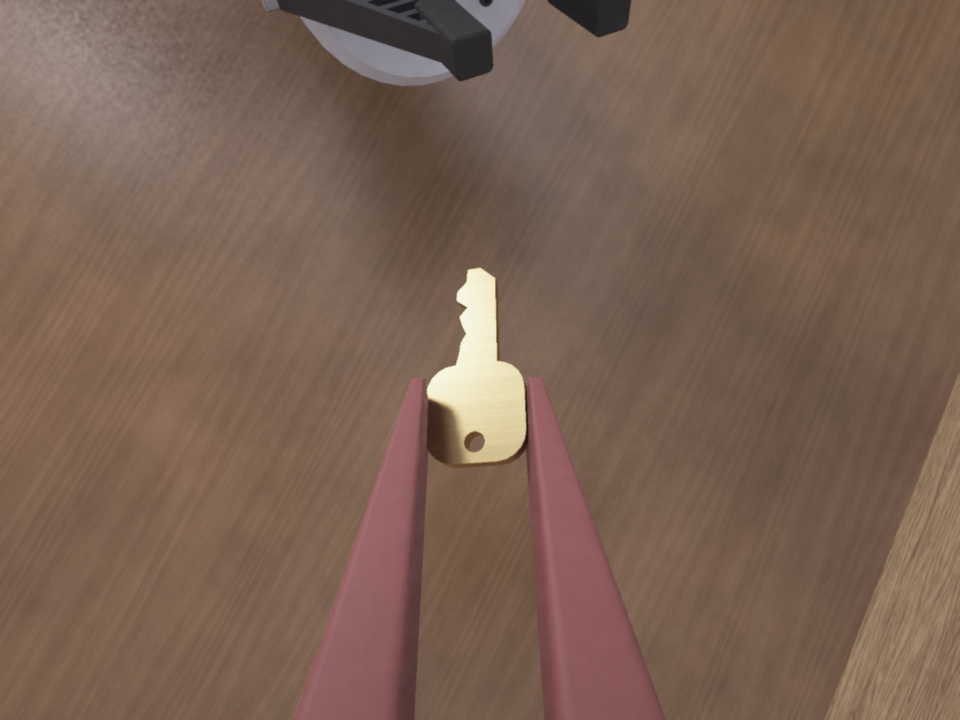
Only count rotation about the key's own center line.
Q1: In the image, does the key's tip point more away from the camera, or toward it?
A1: away

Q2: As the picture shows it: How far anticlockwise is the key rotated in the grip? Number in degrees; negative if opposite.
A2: 15

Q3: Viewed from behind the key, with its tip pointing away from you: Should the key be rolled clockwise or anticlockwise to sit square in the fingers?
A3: clockwise

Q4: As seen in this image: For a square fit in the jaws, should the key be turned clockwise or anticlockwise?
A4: clockwise

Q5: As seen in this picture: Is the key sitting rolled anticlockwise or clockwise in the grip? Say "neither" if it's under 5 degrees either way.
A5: anticlockwise
